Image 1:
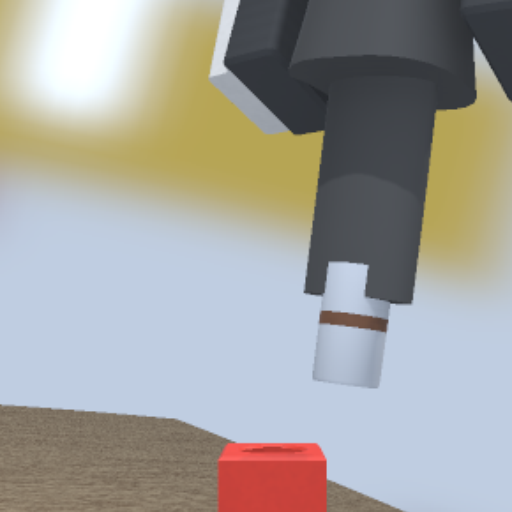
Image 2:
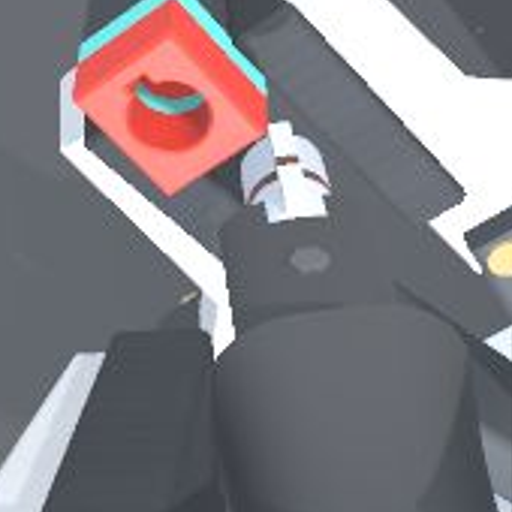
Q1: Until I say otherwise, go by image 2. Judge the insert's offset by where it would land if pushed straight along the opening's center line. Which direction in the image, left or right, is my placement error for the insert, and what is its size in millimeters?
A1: Right, 9 mm
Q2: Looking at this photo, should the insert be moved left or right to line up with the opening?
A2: It should be moved left.
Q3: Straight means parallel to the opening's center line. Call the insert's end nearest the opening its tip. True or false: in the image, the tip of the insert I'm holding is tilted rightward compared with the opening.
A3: False
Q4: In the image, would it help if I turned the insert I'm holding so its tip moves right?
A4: Yes
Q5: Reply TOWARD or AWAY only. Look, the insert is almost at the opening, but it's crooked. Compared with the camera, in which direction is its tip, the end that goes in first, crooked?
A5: AWAY
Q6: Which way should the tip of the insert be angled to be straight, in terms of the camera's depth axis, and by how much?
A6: Toward the camera, 4°
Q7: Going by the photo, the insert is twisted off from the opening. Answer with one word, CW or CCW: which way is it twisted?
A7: CW
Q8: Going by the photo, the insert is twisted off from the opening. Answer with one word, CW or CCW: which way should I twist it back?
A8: CCW
